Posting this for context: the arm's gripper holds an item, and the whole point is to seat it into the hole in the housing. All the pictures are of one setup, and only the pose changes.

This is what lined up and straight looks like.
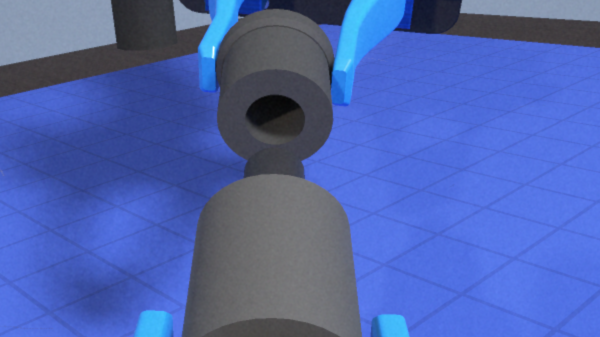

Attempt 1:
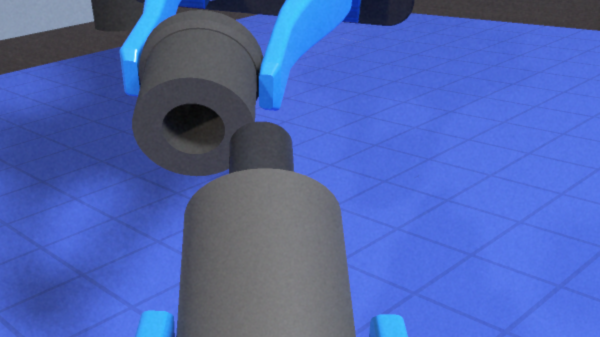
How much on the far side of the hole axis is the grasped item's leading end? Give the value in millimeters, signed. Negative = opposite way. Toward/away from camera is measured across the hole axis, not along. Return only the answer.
-6.5
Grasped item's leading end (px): x=260, y=142
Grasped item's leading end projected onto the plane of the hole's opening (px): x=261, y=107
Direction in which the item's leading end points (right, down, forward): [-0.04, -0.73, 0.68]

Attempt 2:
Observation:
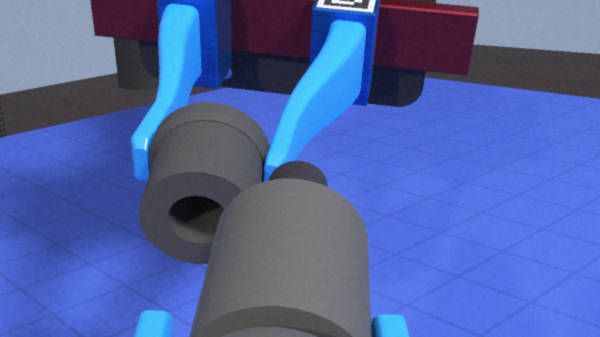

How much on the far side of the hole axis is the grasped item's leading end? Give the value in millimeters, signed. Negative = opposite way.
-12.9
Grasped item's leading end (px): x=298, y=184
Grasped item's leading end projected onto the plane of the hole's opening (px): x=298, y=176
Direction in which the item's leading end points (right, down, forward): [0.08, -0.51, 0.86]

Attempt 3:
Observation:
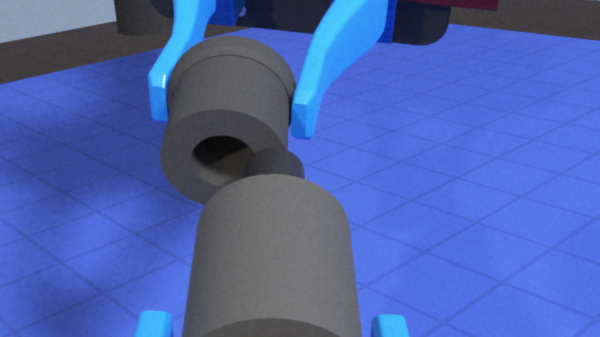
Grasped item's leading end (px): x=274, y=170
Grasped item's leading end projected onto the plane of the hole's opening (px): x=274, y=165
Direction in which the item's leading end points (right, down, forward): [0.00, -0.58, 0.81]

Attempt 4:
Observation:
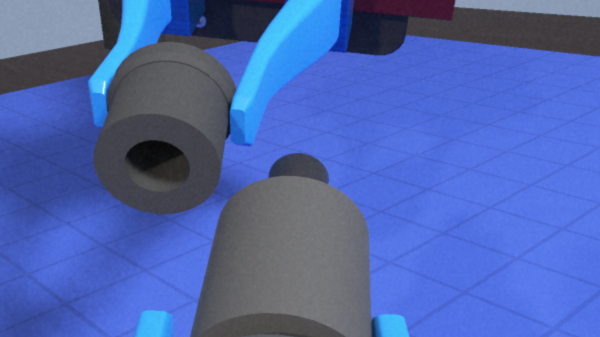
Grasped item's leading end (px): x=298, y=176
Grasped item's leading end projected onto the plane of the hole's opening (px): x=298, y=173
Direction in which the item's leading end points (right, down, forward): [0.08, -0.56, 0.83]
